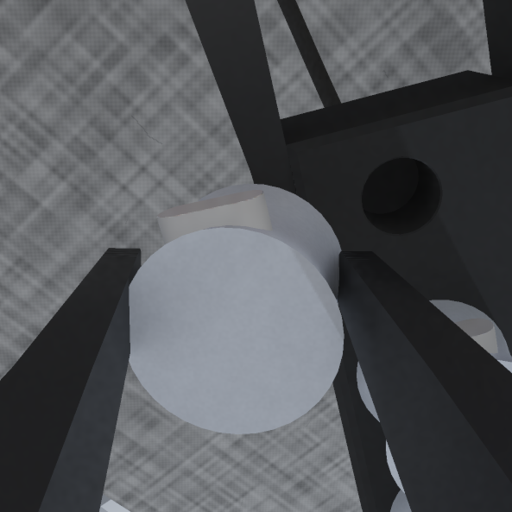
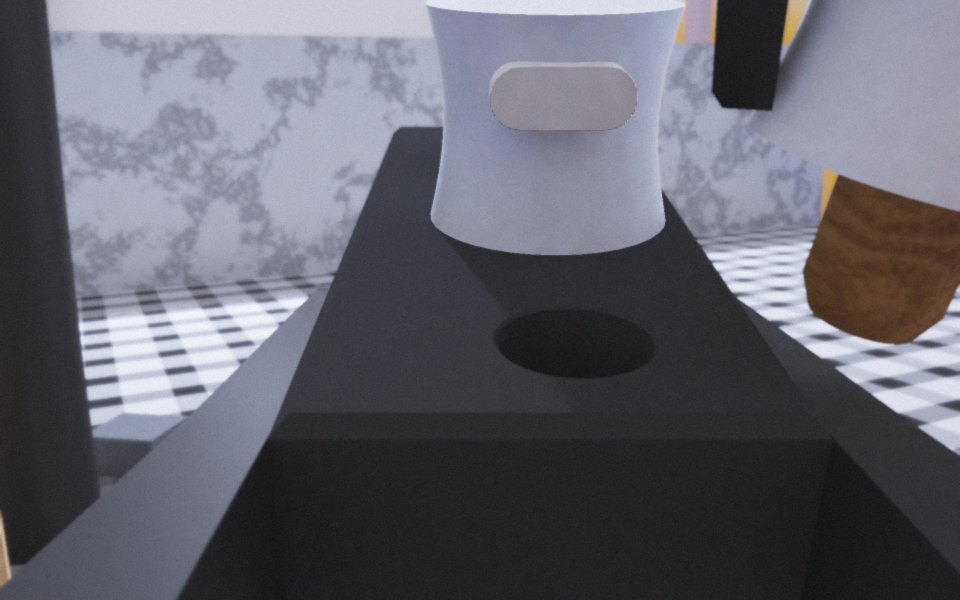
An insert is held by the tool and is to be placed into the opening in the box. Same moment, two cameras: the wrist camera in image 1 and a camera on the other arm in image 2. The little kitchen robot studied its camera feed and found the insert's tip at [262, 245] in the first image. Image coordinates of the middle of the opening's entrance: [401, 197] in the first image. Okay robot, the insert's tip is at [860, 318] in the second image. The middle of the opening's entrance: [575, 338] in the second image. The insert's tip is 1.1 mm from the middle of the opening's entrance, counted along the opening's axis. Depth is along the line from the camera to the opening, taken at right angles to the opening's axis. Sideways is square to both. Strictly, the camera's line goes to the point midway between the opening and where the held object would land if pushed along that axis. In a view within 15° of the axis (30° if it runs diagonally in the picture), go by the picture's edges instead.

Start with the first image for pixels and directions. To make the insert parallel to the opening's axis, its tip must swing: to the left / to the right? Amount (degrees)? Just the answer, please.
left, 9°

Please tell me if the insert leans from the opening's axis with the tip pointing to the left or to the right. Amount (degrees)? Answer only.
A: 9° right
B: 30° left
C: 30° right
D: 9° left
A
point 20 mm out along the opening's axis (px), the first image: [428, 222]
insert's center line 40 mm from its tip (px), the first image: [236, 318]
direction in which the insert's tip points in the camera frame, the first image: [0.18, -0.32, 0.93]
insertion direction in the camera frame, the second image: [0.00, 0.91, 0.41]
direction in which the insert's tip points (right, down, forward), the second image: [-0.17, 0.88, 0.45]
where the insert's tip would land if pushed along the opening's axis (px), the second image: [858, 327]
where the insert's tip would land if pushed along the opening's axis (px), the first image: [262, 244]
